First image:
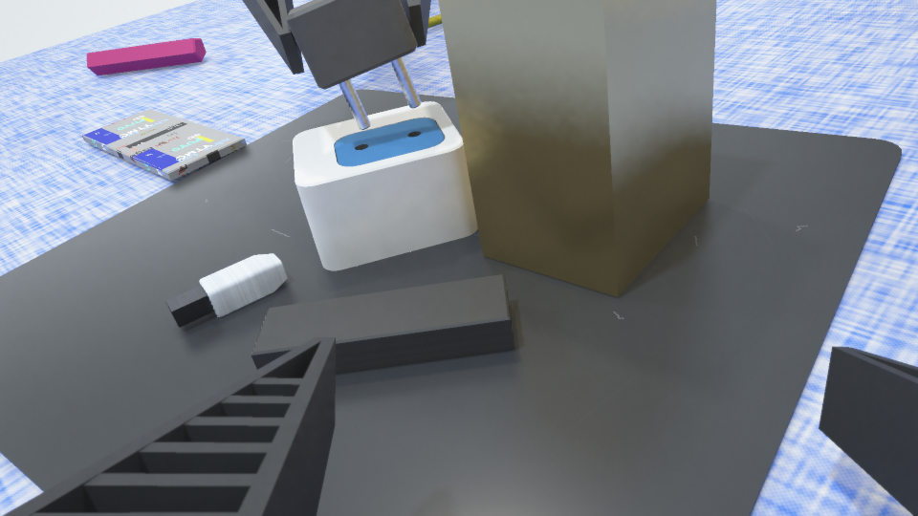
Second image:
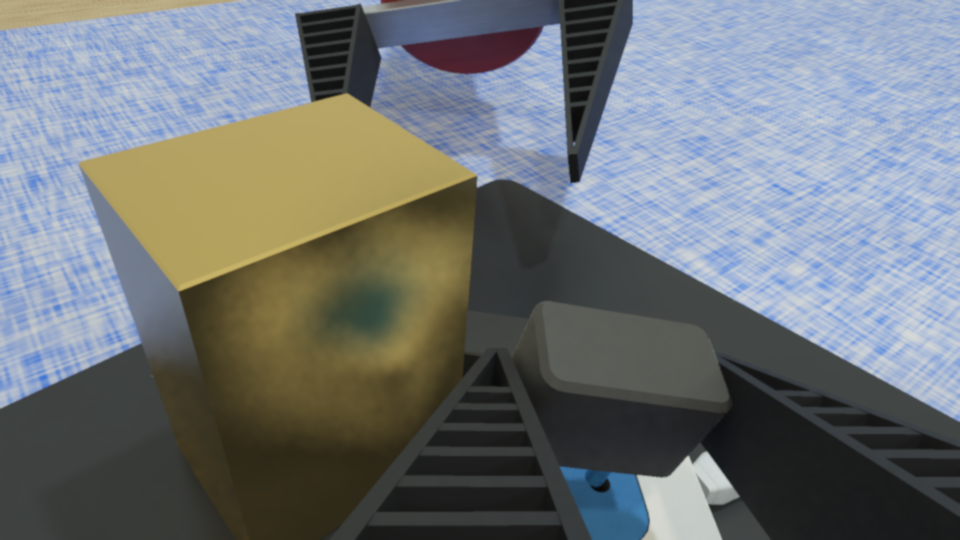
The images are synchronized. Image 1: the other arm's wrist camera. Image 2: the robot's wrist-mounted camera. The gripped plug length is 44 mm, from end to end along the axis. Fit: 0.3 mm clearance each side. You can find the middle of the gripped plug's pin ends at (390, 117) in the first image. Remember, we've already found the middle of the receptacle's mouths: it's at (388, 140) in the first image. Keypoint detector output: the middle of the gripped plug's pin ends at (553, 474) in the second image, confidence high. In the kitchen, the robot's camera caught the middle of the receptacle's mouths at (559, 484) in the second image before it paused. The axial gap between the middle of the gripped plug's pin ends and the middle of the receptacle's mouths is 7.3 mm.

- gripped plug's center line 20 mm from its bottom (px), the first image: (367, 62)

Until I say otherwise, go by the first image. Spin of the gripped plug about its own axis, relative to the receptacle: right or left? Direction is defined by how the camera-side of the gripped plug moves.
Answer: left
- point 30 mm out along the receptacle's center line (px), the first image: (368, 56)

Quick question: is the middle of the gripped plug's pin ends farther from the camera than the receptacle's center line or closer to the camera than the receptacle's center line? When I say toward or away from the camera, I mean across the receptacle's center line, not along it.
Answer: farther

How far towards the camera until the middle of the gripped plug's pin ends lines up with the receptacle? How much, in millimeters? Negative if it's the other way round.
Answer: +2.3
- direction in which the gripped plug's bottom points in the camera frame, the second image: [-0.25, 0.71, 0.66]

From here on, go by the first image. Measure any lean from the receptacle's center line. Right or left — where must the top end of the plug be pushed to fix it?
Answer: It must be pushed to the right.

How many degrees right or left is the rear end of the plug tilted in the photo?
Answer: 11° left.

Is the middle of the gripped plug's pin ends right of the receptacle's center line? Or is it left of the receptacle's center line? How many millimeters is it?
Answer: 2.8 mm right
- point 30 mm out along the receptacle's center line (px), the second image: (581, 398)

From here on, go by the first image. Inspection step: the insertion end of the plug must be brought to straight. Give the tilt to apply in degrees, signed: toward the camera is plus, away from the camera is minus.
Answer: -5°

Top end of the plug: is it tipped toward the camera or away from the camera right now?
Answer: away
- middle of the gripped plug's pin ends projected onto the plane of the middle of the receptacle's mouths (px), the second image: (548, 493)
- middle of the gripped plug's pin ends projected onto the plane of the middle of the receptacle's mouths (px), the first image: (395, 136)
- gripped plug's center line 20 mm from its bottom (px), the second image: (585, 424)
